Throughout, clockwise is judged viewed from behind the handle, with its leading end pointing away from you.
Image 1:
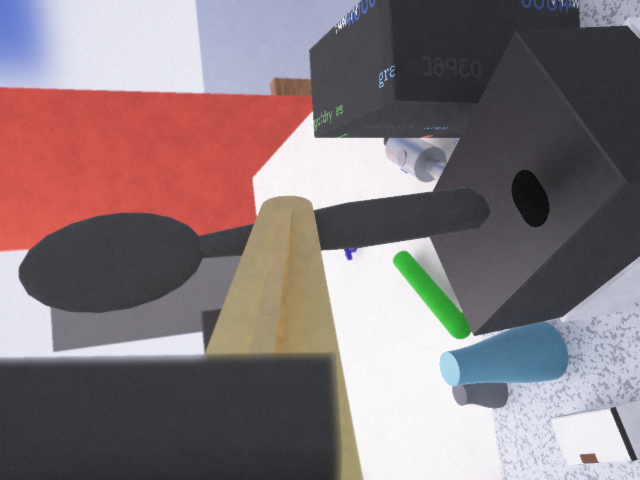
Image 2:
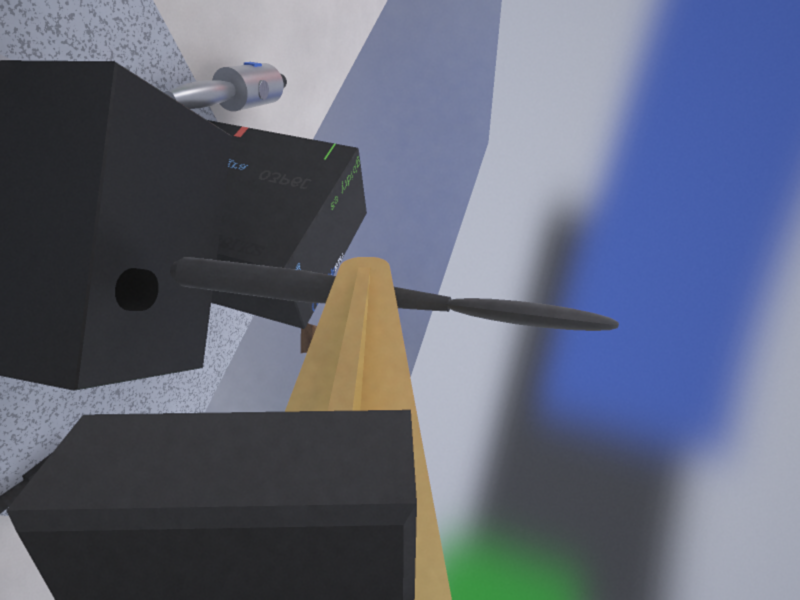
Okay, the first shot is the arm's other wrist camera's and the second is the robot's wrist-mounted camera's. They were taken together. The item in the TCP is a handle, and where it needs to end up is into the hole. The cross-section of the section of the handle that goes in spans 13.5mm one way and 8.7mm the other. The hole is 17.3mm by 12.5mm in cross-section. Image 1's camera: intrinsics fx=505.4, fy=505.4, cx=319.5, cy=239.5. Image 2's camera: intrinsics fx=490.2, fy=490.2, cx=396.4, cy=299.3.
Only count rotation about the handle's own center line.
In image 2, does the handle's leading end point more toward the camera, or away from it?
away
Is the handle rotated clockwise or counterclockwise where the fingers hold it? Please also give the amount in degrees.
28° clockwise
